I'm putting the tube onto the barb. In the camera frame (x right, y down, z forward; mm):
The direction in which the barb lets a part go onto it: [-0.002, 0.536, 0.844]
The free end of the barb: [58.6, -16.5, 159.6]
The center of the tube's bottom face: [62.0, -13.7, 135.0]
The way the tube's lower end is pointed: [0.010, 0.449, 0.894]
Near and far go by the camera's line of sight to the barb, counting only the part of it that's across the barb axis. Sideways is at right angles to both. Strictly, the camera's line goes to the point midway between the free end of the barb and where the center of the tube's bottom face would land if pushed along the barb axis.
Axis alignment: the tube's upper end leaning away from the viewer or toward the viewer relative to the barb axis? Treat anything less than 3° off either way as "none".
Toward
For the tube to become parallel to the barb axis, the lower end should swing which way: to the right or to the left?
Right
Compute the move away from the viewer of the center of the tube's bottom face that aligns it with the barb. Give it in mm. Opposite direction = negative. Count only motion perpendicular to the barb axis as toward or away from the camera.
11.1
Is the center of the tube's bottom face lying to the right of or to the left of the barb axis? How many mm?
11.4 mm right
